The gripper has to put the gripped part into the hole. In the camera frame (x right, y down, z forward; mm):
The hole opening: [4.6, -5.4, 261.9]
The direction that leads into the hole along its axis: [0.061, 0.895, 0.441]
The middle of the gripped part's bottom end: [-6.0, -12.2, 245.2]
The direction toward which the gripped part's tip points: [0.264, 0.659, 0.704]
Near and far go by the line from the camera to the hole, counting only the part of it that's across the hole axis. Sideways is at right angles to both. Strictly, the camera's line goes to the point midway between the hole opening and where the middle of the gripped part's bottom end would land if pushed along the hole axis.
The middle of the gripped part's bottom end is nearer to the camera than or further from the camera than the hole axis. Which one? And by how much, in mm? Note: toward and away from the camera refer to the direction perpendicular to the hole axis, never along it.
Nearer, 11.6 mm
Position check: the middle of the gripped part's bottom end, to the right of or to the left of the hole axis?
Left
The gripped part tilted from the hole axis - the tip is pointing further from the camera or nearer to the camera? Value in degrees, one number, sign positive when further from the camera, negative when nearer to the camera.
20
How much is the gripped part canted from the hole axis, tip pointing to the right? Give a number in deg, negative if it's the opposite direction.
13
